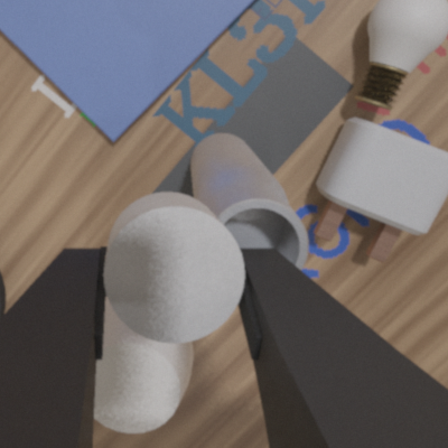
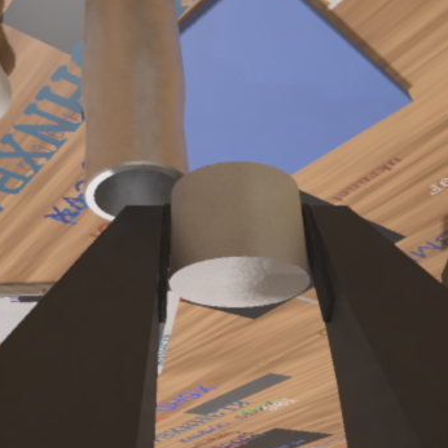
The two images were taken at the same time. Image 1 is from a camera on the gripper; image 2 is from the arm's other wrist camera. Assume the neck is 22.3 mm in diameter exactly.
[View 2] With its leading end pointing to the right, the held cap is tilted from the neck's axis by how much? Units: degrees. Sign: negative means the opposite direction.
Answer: +6
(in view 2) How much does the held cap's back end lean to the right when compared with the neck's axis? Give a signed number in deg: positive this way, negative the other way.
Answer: -6
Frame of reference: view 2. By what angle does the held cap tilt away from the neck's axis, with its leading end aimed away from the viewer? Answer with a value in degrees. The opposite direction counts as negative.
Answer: -5
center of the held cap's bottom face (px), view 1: (166, 250)
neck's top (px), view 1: (257, 248)
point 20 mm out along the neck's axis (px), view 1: (272, 284)
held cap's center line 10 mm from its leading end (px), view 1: (170, 262)
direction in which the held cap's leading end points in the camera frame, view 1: [0.00, -0.12, 0.99]
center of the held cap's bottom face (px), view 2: (234, 194)
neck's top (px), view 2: (138, 196)
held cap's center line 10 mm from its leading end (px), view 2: (236, 239)
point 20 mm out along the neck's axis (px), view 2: (141, 285)
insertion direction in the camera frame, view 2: [-0.10, -0.75, 0.65]
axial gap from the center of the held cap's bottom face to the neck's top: 1.8 mm
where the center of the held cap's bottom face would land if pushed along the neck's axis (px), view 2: (233, 187)
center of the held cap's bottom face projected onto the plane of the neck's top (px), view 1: (166, 247)
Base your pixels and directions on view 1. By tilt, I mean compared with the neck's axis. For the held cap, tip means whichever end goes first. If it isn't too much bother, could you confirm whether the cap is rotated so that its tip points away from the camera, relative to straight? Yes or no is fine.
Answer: Yes
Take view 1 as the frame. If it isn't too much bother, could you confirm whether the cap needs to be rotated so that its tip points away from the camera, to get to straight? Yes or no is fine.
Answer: No
